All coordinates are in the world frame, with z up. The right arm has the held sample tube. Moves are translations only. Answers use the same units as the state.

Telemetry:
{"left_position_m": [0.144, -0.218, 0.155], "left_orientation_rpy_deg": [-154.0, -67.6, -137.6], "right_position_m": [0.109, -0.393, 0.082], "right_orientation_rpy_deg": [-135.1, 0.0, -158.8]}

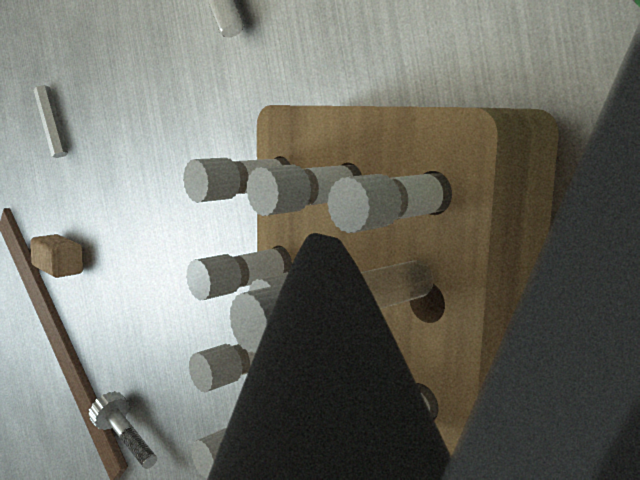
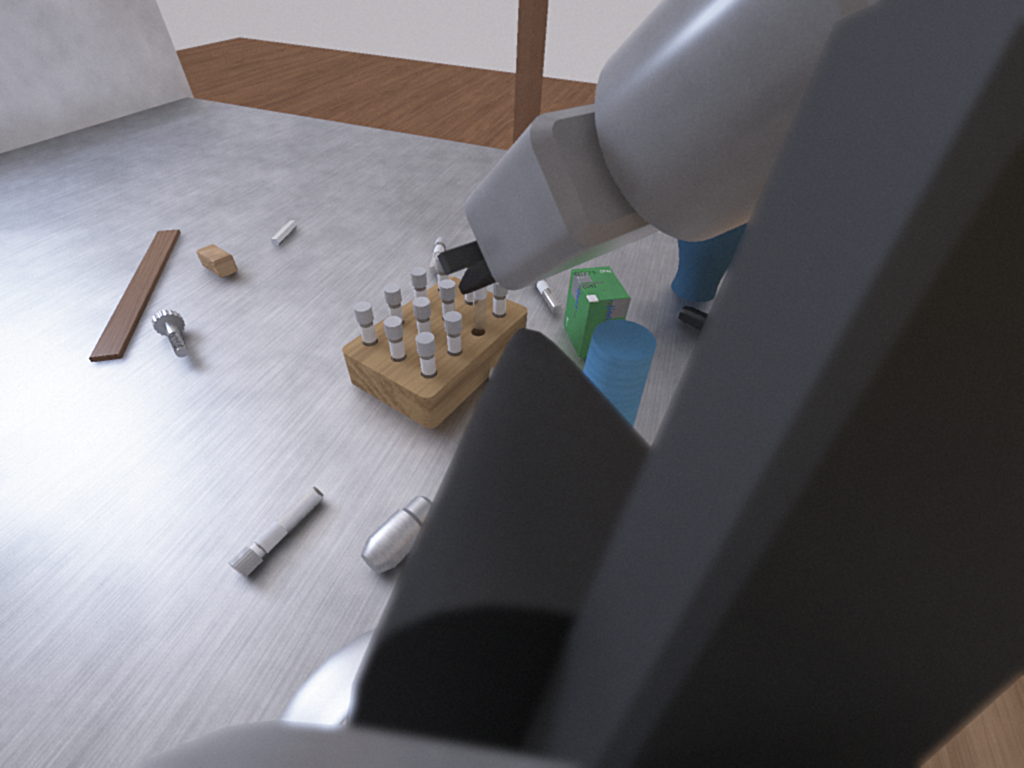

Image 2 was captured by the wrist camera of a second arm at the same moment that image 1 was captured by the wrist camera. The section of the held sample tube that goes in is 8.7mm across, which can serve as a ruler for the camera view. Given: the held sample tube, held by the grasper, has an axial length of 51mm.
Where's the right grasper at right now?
[0.109, -0.393, 0.082]
